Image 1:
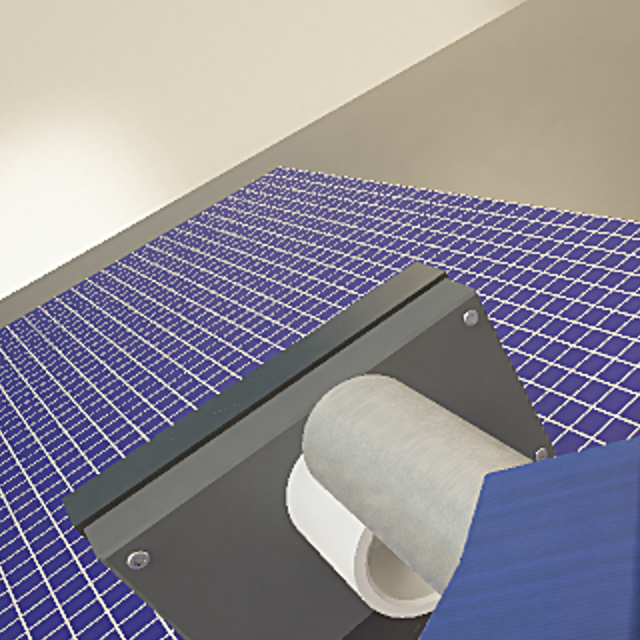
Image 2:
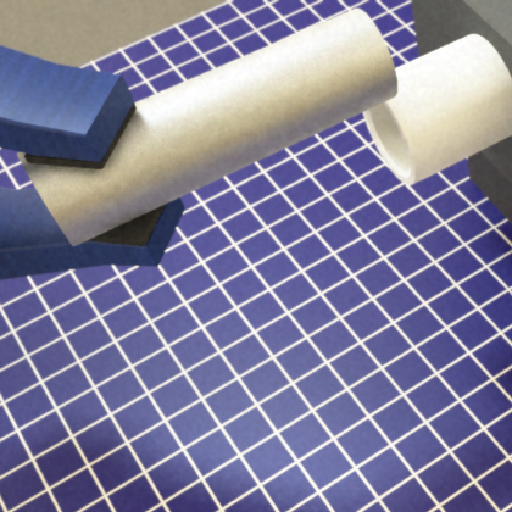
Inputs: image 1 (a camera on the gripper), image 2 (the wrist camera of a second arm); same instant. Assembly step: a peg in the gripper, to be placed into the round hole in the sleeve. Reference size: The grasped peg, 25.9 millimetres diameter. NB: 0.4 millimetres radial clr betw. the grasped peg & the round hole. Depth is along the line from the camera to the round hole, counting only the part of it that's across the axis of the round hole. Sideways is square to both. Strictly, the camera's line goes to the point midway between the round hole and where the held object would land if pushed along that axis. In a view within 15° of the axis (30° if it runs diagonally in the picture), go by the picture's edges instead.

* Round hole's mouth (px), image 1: (426, 548)
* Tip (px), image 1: (366, 436)
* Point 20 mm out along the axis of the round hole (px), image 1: (472, 587)
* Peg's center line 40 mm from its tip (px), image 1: (467, 511)
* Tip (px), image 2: (374, 54)
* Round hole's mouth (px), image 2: (387, 135)
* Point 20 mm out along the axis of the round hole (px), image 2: (331, 161)
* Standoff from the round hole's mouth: 0.2 mm
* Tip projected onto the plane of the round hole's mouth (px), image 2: (375, 53)
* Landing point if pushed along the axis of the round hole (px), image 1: (365, 435)
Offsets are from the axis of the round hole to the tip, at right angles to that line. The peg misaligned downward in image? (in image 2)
No
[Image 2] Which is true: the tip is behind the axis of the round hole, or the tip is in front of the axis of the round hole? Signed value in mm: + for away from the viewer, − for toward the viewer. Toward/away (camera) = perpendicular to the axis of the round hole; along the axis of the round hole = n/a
-23.9
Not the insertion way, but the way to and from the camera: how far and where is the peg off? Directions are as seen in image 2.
23.9 mm too close to the camera
